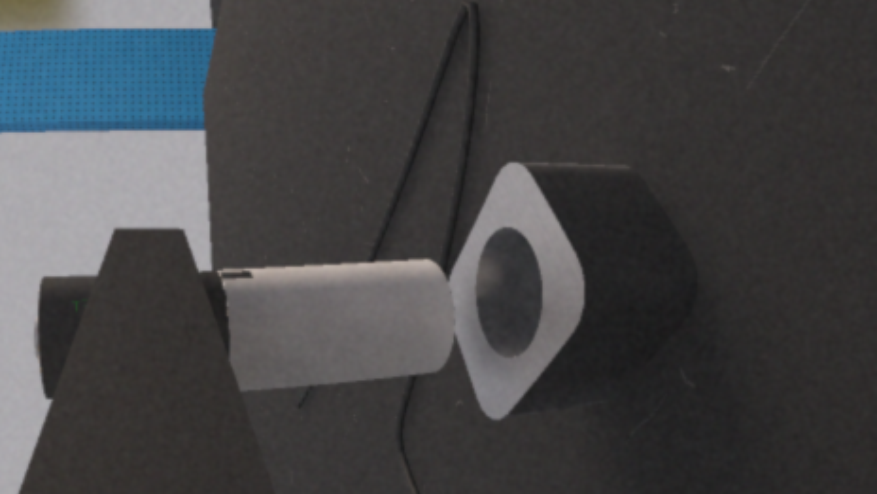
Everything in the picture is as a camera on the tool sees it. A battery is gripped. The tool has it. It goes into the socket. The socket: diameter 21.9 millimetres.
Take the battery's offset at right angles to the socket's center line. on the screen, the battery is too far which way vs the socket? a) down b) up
a
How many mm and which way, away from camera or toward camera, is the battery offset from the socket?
16 mm away from the camera.
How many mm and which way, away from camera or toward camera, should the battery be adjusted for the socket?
16 mm toward the camera.
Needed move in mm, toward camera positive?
16 mm
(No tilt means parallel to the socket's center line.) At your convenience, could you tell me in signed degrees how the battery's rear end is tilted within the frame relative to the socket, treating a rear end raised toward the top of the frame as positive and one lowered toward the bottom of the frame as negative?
-2°
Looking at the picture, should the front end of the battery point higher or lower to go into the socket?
lower
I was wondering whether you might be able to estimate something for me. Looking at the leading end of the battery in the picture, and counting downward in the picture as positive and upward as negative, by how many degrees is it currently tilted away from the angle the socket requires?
-2°
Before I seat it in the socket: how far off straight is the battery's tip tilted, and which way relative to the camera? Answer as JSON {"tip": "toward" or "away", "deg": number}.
{"tip": "away", "deg": 2}
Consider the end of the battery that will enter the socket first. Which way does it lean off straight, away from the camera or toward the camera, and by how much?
Away from the camera, 2°
